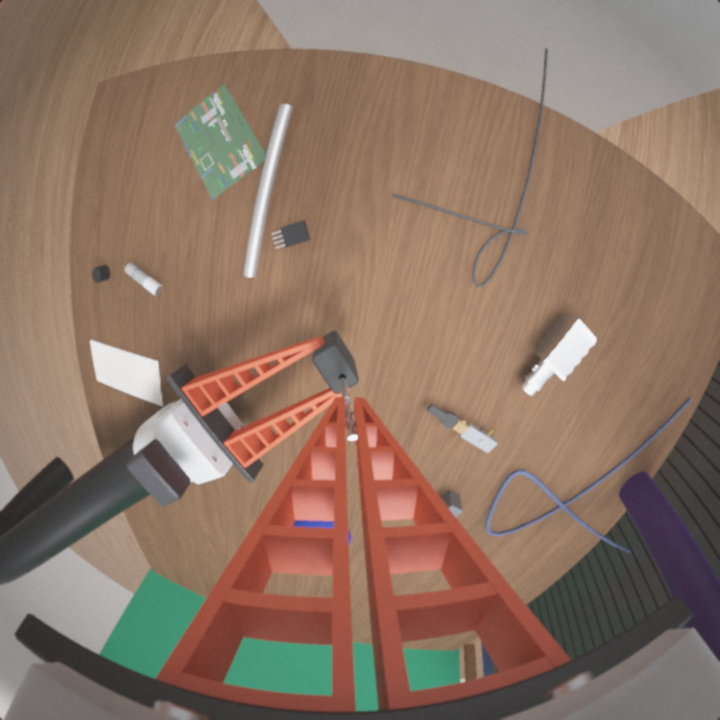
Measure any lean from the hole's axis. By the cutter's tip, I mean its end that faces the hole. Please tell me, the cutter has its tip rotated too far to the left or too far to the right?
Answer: Too far to the left.
